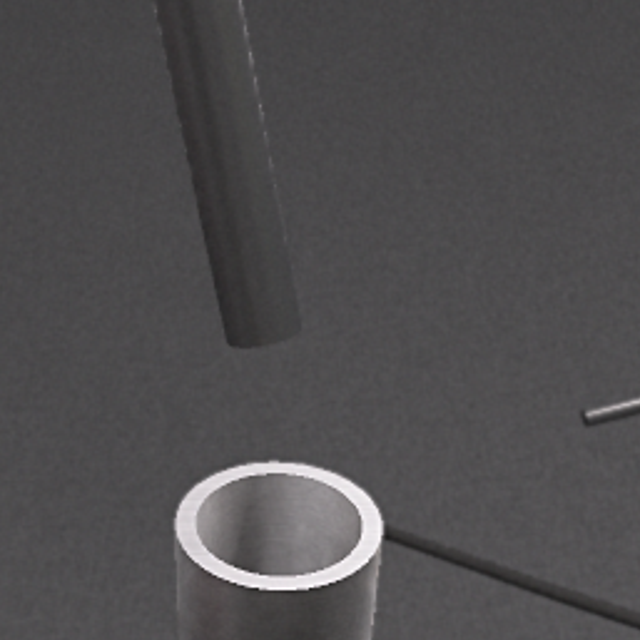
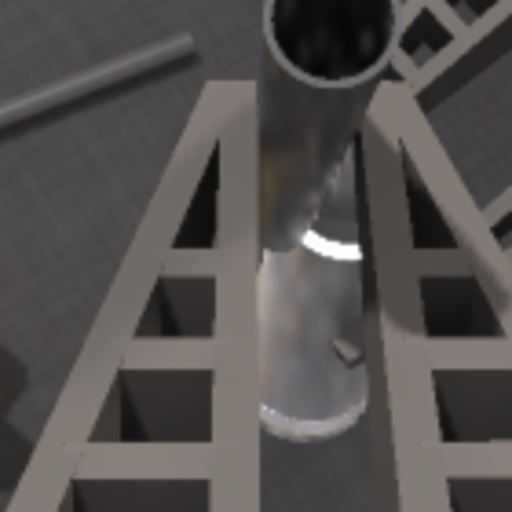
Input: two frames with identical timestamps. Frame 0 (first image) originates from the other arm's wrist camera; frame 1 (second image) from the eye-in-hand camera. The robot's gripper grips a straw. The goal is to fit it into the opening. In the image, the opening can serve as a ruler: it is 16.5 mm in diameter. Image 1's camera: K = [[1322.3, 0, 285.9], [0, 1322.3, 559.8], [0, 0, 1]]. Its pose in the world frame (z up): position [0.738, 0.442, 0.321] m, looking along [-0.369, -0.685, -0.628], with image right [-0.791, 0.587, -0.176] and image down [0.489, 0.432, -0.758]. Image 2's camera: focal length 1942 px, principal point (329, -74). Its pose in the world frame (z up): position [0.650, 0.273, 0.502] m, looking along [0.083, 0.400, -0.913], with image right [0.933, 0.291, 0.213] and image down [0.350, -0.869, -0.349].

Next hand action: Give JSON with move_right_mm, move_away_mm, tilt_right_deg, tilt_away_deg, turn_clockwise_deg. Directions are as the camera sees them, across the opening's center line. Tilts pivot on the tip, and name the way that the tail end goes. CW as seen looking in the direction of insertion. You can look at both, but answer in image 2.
{"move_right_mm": 8.2, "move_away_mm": 12.1, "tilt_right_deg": -1, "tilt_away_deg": 18, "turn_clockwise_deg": 0}
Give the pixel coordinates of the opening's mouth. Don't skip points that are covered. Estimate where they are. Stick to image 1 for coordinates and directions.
(279, 522)
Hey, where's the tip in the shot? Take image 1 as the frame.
(264, 334)
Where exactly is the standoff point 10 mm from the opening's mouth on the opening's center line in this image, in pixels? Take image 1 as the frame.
(282, 438)
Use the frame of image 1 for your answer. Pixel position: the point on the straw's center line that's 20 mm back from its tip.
(223, 131)
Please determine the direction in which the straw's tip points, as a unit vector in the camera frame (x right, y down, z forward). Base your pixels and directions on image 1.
[0.19, 0.88, 0.45]
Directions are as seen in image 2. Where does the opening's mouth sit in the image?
(348, 189)
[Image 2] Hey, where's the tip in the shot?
(279, 222)
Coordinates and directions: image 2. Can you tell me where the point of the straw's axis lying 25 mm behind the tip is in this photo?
(283, 206)
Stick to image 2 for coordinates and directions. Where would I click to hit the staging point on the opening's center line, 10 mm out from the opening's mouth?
(355, 160)
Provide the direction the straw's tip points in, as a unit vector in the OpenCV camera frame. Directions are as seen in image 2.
[-0.04, 0.22, 0.97]
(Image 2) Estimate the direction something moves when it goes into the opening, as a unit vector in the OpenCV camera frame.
[-0.09, 0.51, 0.86]
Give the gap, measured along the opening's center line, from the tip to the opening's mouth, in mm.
13
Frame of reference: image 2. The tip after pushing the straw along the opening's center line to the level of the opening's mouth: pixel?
(273, 257)
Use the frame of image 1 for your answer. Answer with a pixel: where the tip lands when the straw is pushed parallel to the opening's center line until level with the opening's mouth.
(261, 438)
